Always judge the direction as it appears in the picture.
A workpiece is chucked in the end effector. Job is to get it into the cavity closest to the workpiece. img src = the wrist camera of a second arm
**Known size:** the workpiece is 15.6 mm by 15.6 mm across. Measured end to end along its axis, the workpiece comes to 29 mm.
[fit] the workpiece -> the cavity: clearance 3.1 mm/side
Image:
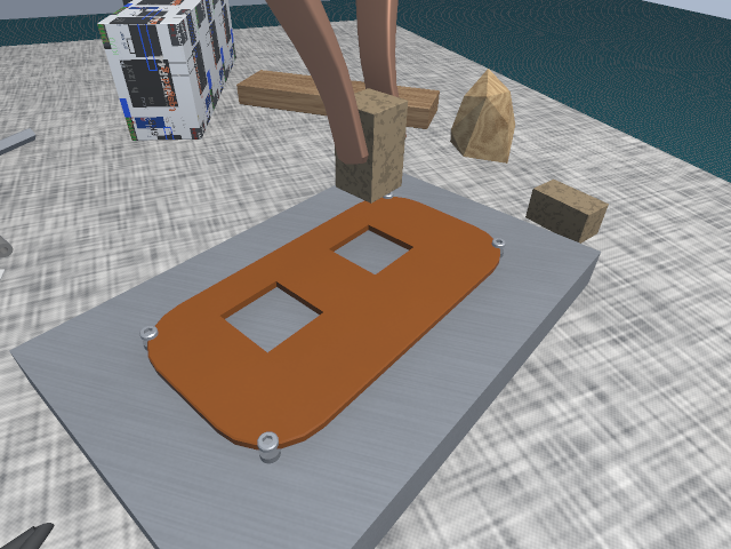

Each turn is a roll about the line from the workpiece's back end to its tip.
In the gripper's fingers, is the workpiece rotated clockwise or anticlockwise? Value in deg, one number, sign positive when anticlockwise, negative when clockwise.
0
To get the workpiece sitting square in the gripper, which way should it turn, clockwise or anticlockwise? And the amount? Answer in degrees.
0 deg
